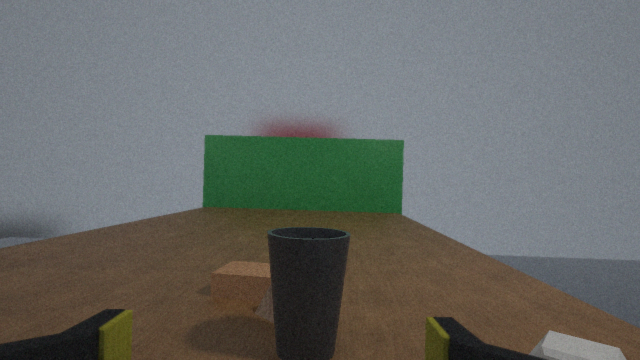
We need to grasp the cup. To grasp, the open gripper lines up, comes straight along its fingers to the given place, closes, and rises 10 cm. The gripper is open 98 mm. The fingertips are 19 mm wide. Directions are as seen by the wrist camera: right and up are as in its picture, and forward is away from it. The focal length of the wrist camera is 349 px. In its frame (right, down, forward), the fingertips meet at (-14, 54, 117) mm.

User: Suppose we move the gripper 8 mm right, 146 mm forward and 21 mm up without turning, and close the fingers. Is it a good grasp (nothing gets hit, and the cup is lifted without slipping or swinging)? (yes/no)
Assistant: no
